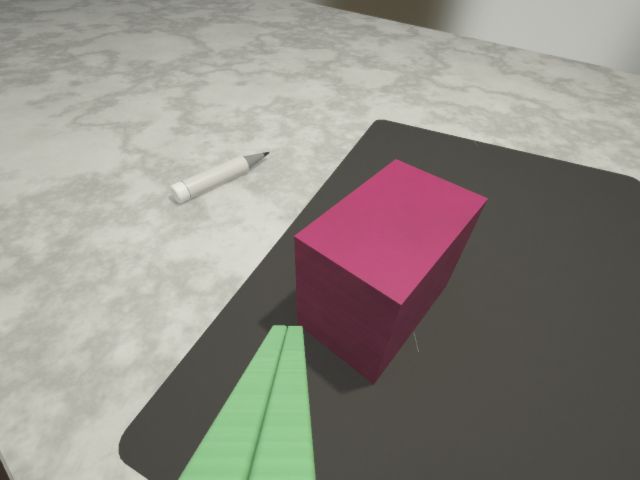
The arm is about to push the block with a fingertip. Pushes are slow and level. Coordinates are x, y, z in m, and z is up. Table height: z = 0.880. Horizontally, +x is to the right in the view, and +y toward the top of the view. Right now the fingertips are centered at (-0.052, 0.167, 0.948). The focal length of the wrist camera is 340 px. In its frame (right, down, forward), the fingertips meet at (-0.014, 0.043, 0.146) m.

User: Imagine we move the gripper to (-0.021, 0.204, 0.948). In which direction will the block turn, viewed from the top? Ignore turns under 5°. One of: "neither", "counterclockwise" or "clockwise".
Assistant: neither
